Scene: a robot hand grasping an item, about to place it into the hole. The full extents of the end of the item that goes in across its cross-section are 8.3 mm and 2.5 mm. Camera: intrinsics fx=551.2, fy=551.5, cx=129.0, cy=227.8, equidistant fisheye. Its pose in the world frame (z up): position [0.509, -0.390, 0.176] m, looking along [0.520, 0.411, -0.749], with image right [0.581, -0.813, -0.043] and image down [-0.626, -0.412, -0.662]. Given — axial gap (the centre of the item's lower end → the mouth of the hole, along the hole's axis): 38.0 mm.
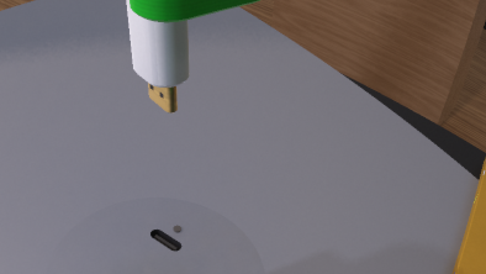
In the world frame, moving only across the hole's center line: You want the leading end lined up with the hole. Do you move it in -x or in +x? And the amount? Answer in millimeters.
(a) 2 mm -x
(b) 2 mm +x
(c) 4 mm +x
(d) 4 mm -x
a

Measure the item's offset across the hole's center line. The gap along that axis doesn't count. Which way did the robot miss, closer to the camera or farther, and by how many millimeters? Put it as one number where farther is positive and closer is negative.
+3 mm

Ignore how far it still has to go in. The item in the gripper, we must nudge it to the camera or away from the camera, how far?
To the camera, 3 mm.

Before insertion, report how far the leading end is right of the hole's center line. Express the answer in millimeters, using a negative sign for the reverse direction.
-1

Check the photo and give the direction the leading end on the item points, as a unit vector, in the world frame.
[-0.01, -0.06, -1.00]

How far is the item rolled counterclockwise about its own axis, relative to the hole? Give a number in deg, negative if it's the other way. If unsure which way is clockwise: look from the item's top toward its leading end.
-18

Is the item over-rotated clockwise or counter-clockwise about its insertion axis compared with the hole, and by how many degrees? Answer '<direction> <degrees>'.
clockwise 18

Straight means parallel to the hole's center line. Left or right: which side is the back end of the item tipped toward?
Left

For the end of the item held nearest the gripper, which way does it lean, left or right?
left
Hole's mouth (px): [165, 240]
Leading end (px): [163, 103]
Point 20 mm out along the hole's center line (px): [166, 179]
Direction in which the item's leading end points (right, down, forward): [0.09, 0.69, 0.72]
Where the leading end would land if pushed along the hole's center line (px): [163, 231]
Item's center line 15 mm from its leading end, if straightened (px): [162, 36]
